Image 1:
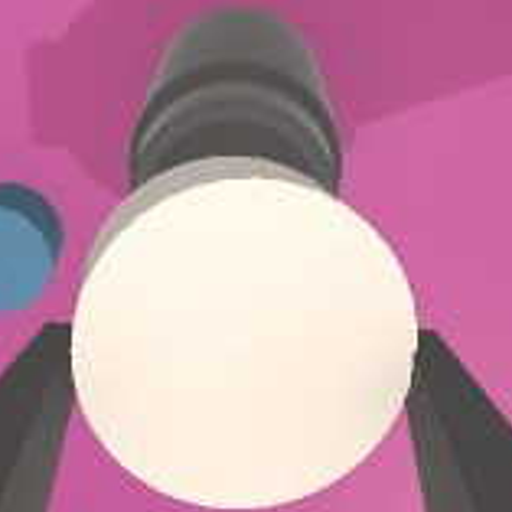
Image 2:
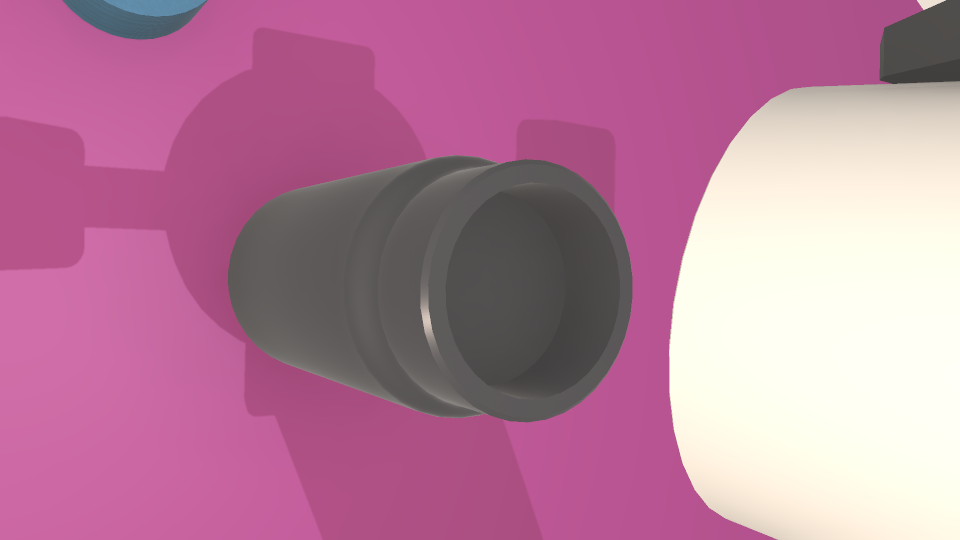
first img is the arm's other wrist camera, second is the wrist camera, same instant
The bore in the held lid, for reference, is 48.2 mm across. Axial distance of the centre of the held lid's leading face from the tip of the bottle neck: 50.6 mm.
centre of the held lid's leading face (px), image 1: (229, 304)
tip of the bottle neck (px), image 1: (233, 201)
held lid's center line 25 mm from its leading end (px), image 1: (246, 350)
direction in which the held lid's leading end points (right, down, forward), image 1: [-0.10, -0.32, 0.94]
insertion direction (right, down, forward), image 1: [0.03, -0.50, 0.87]
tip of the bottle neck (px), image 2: (539, 290)
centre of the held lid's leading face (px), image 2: (790, 308)
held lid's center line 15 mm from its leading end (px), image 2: (926, 332)
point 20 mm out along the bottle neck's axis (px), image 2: (616, 295)
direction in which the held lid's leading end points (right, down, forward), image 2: [-0.67, -0.13, 0.73]
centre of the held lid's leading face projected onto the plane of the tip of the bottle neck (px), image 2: (539, 292)
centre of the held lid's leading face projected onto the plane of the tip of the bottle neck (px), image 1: (234, 201)

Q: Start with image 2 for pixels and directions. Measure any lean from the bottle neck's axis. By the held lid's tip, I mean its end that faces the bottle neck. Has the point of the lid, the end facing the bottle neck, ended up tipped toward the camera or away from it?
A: Toward the camera

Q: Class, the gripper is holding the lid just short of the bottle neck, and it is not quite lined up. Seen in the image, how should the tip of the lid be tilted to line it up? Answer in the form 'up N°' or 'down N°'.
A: down 6°

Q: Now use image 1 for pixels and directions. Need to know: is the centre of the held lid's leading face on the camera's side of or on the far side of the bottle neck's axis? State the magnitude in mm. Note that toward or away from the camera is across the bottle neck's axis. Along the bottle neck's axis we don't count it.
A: 0 mm
